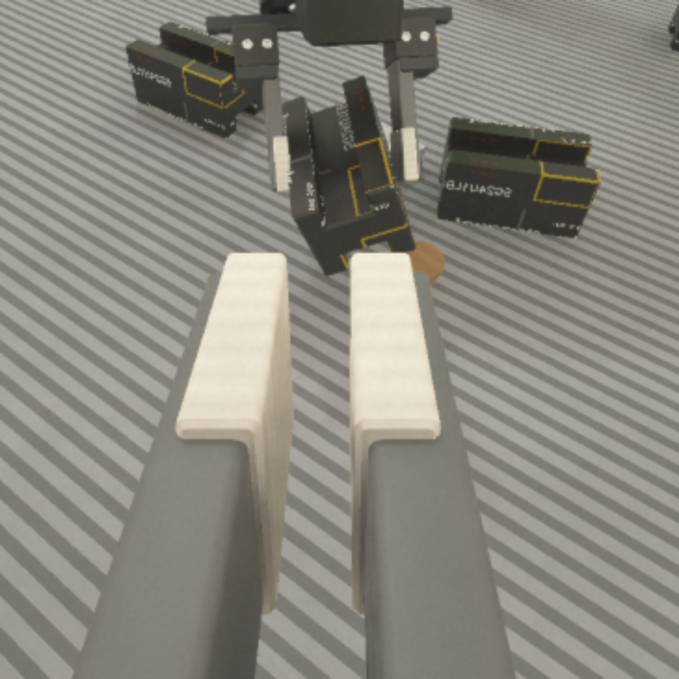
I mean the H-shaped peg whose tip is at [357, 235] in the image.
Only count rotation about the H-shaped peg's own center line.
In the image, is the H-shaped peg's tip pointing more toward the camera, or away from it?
Toward

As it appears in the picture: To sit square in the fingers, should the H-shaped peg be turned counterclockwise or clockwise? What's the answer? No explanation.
Clockwise

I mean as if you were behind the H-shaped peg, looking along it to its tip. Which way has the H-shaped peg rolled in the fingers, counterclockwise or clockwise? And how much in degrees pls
Clockwise, 20 deg

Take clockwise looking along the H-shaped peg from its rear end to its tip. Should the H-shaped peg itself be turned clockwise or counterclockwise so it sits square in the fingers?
Counterclockwise
